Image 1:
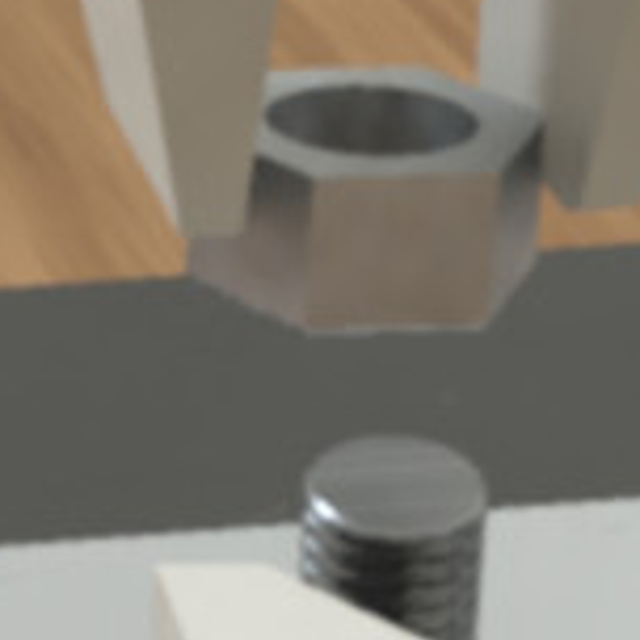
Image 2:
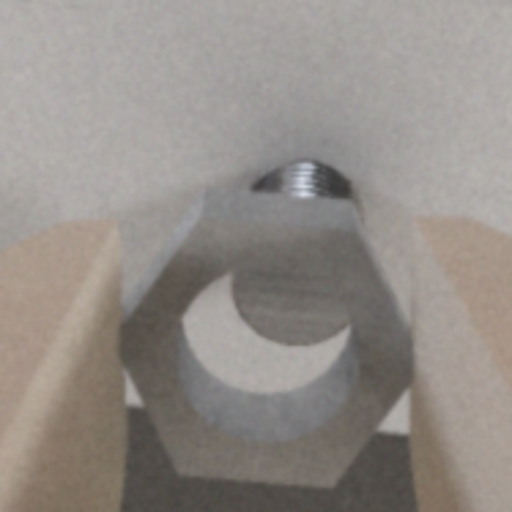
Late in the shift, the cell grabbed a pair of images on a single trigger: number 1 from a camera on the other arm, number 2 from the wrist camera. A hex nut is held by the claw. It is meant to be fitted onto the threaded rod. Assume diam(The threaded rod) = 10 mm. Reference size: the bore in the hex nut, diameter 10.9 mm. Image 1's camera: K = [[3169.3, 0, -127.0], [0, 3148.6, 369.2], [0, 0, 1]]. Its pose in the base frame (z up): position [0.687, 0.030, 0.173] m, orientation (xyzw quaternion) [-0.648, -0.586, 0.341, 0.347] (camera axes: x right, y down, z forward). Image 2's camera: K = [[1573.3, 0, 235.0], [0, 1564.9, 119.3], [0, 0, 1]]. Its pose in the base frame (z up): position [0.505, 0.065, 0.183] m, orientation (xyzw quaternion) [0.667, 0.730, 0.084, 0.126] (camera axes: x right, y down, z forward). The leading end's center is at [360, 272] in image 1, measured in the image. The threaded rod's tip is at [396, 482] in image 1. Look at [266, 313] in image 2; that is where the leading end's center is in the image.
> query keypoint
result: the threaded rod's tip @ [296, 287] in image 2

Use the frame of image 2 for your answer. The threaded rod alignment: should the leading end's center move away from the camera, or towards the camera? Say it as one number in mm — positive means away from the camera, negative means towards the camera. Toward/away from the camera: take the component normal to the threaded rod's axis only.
2.9

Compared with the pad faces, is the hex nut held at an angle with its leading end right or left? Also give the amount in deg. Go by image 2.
0°

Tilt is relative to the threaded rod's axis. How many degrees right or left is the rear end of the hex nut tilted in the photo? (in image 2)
3° right.

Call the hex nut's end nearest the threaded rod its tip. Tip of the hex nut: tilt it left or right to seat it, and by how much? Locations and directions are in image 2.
Right by 3°

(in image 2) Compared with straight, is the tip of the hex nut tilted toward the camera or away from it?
The tip is tilted 7° away from the camera.

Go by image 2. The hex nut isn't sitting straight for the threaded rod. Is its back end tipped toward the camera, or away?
Toward
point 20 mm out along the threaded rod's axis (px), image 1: [416, 152]
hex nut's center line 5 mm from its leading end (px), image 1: [366, 183]
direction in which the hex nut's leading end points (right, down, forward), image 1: [0.00, 0.91, 0.41]
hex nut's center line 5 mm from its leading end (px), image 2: [267, 336]
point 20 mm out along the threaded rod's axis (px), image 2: [285, 417]
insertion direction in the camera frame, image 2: [0.07, -0.29, 0.95]
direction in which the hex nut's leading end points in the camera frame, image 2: [0.02, -0.17, 0.99]
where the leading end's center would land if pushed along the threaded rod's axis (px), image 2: [275, 247]
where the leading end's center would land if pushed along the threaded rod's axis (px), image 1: [351, 455]
